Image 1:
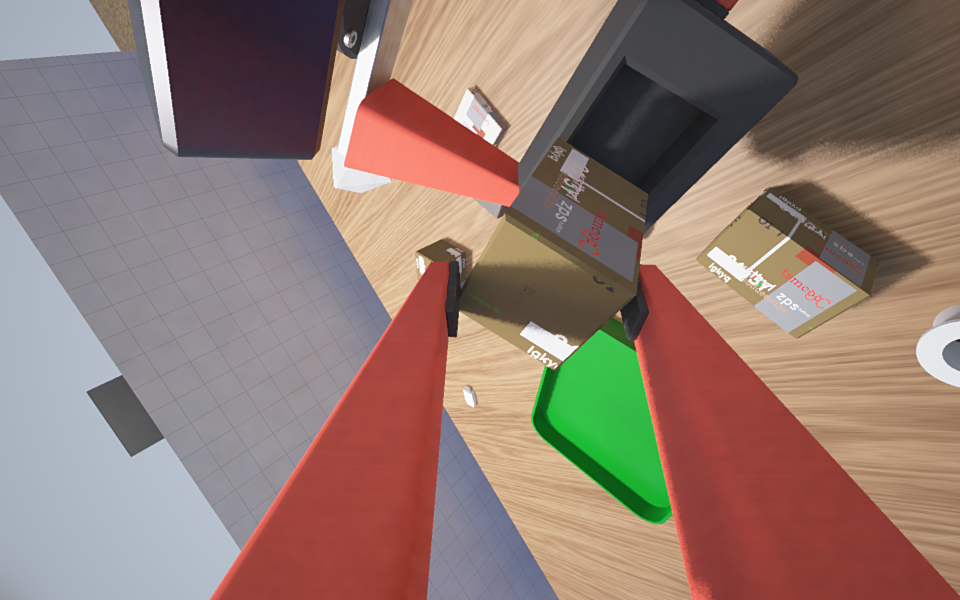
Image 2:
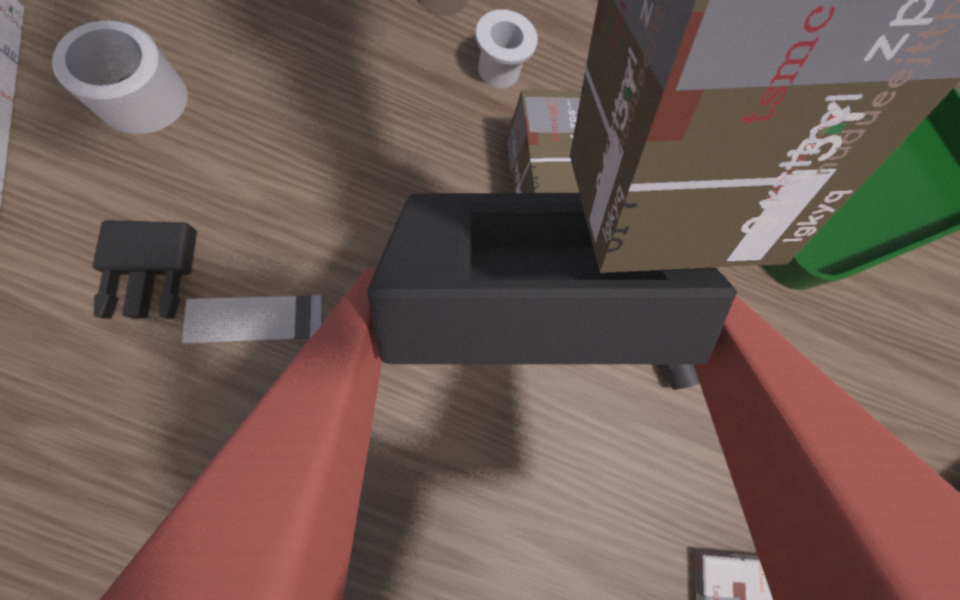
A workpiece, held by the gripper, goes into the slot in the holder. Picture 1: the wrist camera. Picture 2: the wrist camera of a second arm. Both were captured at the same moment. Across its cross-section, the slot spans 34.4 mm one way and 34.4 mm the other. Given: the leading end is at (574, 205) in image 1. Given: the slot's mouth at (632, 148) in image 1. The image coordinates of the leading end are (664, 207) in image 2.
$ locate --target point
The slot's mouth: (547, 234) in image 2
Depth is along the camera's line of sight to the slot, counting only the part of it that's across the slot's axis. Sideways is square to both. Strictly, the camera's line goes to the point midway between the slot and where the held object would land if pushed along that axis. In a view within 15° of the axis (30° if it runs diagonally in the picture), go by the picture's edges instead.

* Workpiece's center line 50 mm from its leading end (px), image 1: (534, 298)
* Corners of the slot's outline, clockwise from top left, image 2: (471, 205), (606, 204), (653, 274), (466, 274)
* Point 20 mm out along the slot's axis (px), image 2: (556, 138)
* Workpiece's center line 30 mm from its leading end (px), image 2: (746, 28)
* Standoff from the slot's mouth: 0.0095 m
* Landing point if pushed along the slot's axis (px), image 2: (652, 252)
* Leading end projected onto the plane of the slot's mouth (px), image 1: (570, 188)

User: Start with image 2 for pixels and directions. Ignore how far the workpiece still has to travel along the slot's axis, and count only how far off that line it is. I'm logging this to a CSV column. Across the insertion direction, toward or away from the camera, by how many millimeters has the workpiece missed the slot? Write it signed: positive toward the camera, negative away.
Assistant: 2.3

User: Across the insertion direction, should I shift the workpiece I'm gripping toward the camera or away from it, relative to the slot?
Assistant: I should shift it away from the camera.

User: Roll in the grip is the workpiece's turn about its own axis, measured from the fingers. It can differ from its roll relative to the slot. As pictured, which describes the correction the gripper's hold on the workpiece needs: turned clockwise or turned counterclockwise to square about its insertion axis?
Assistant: It needs to be turned counterclockwise.

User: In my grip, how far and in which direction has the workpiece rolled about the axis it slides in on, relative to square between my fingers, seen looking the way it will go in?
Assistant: 25° clockwise

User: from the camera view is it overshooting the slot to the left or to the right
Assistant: to the right

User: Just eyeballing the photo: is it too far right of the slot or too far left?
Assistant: It's too far right.

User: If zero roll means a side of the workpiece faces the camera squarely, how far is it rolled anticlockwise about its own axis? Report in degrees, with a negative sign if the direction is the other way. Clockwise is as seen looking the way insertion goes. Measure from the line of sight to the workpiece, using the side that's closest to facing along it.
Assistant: 32

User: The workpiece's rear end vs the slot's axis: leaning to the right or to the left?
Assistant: Right

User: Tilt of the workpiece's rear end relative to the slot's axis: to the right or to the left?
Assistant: Right

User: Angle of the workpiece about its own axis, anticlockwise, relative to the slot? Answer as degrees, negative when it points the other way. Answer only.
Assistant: 2

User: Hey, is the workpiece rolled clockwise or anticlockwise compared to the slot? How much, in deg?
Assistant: Anticlockwise, 2°

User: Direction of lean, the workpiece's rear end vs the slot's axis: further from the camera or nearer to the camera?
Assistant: Nearer

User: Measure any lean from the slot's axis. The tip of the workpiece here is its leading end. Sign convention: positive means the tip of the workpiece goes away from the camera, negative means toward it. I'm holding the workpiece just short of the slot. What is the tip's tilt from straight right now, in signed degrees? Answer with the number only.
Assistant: 20

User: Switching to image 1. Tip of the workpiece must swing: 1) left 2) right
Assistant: 1
